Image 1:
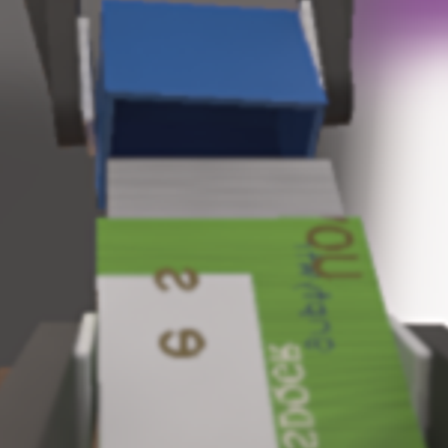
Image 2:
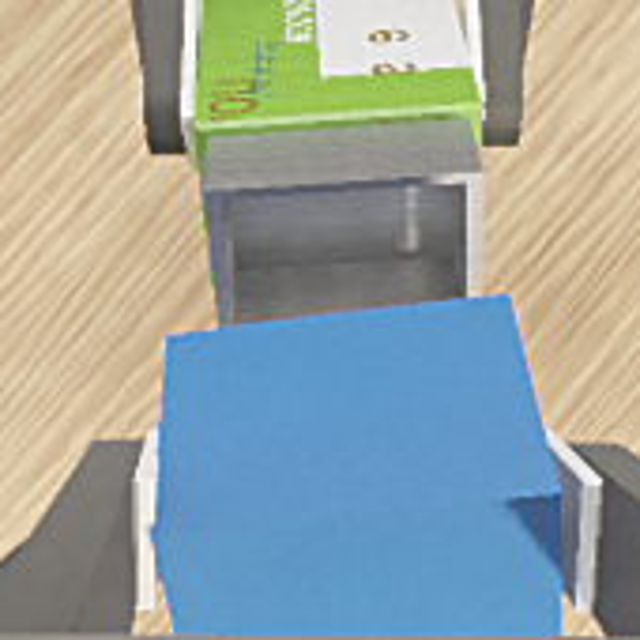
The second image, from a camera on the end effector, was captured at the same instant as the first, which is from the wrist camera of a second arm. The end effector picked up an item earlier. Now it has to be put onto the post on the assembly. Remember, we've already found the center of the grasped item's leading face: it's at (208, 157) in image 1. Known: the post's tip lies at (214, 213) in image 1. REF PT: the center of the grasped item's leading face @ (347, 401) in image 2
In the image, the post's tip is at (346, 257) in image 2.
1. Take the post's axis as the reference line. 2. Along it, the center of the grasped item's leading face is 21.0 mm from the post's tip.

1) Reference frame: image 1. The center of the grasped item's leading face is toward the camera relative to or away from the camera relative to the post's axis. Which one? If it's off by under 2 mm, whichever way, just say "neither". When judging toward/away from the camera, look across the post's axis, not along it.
Away

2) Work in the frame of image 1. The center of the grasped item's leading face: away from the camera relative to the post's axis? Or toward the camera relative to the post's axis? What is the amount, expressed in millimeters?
Away, 5.4 mm

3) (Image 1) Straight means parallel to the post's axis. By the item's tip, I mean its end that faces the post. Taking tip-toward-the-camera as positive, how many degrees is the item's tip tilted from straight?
2 degrees

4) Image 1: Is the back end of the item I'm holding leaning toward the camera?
No.

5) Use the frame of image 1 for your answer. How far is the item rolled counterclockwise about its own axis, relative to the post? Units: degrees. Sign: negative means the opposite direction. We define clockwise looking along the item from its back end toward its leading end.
4

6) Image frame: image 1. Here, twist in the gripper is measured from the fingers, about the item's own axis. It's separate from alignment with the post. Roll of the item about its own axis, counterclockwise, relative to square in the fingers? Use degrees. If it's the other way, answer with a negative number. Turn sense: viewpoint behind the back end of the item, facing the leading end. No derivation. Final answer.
9

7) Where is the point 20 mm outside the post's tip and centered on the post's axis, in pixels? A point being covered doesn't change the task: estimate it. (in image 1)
(204, 133)

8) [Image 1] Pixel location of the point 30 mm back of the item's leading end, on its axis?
(194, 64)

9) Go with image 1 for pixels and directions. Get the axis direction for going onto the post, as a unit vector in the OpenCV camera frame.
[0.05, 0.69, -0.72]

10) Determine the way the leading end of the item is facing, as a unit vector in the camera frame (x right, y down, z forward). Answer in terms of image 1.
[0.06, 0.66, -0.75]

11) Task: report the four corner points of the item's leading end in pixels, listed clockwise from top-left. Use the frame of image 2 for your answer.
(165, 332), (509, 291), (516, 466), (202, 500)

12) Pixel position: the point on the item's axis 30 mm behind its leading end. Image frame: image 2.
(365, 605)

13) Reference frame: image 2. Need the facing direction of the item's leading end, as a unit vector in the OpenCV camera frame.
[0.00, -0.62, 0.78]

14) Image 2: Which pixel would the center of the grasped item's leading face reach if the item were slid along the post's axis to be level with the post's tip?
(338, 298)

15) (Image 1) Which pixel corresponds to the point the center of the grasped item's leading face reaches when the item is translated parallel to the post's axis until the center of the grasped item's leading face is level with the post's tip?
(219, 242)
